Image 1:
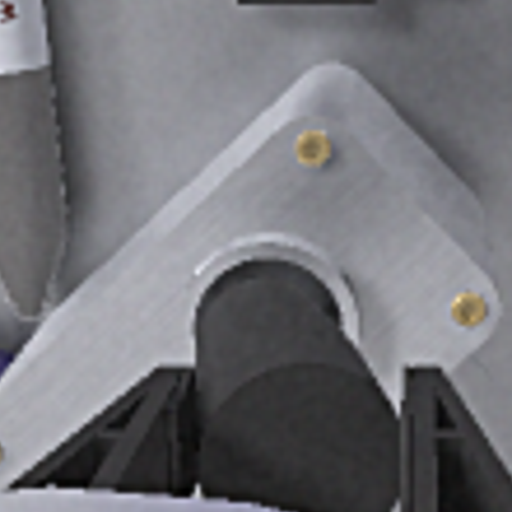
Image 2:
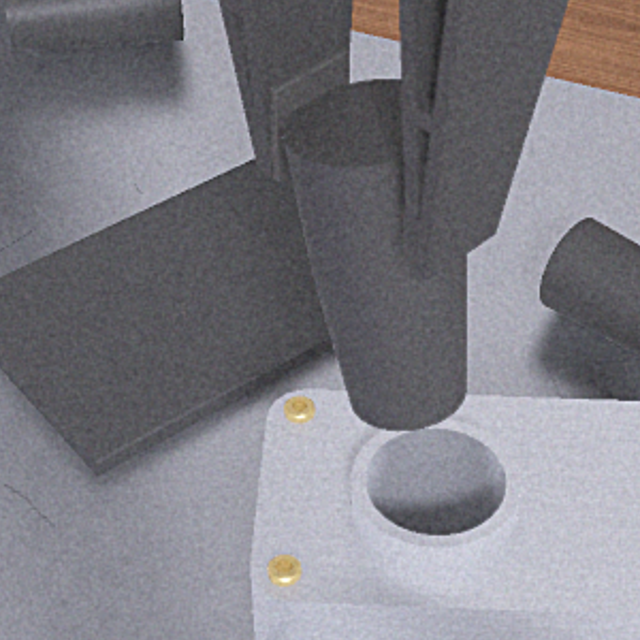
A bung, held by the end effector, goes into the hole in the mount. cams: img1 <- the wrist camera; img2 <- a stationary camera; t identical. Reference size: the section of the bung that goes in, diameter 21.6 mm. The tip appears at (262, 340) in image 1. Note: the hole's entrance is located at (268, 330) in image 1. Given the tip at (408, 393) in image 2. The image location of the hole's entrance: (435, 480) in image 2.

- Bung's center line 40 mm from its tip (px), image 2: (374, 160)
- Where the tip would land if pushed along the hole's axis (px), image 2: (403, 494)
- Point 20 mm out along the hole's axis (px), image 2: (441, 393)
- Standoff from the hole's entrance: 23.3 mm
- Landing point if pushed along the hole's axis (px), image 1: (277, 293)
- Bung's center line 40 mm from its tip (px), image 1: (297, 444)
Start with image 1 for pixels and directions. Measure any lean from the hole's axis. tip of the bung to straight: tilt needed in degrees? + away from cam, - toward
-4°
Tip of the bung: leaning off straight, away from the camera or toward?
Away
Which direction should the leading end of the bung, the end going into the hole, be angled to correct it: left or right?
right
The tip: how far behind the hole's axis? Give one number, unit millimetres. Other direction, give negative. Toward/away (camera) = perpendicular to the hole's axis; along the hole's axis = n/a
-6.0
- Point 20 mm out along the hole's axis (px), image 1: (255, 373)
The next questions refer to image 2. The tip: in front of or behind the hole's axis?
In front
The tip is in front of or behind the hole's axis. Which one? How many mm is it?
In front, 3.4 mm
